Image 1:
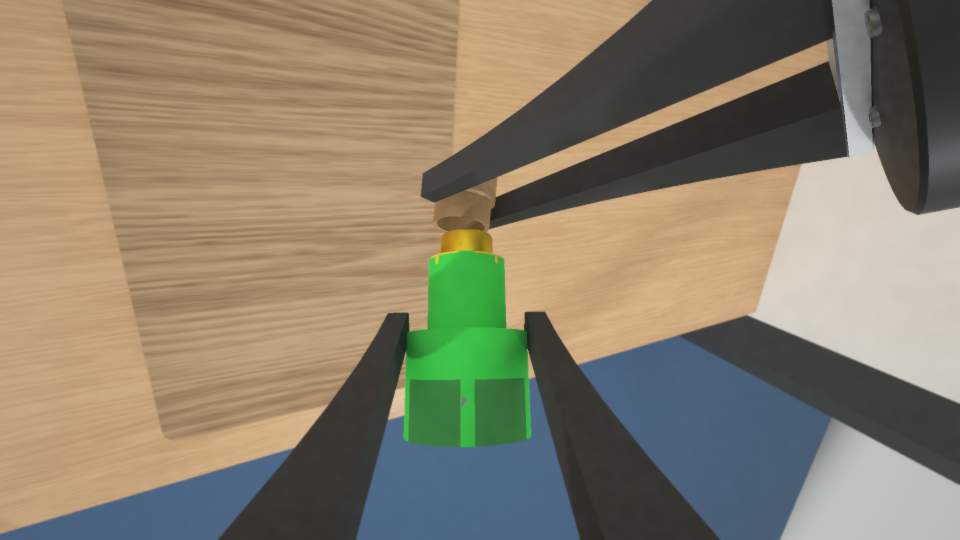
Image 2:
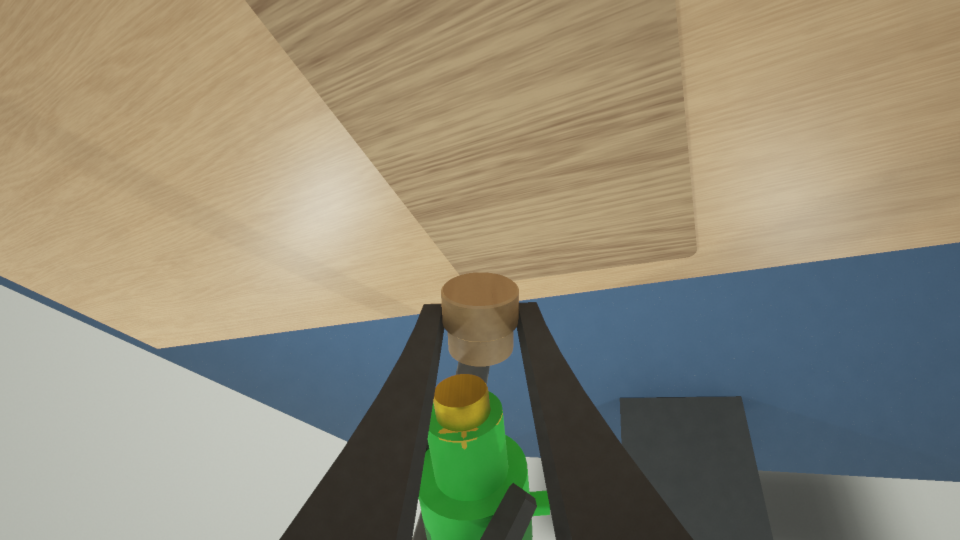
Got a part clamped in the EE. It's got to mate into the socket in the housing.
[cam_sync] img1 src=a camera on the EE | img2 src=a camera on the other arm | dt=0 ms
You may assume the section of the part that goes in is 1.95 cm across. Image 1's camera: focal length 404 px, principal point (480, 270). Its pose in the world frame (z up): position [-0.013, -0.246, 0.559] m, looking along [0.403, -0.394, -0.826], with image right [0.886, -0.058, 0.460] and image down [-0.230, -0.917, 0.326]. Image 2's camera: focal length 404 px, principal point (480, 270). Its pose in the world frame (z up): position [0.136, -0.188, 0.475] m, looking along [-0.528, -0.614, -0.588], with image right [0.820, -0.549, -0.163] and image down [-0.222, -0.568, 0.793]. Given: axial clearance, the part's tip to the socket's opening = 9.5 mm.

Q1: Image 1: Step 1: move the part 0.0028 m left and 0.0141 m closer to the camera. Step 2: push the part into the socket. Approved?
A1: No. That move goes the wrong way. Swing the part's rear end 6° left, pivoting on its tip. Shift the part 0.0028 m left and 0.0141 m farther from the camera. Then push it straight in.
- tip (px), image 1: (466, 237)
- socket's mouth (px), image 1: (460, 225)
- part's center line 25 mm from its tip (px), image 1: (466, 302)
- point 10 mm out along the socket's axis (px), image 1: (458, 248)
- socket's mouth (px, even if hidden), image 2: (480, 346)
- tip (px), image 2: (460, 389)
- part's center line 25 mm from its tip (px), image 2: (468, 445)
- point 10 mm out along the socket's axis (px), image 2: (481, 368)
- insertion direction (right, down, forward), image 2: [-0.01, -0.91, -0.41]
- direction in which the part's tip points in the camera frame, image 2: [-0.10, -0.93, -0.35]
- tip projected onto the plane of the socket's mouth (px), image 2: (459, 367)
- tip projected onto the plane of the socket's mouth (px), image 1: (469, 213)
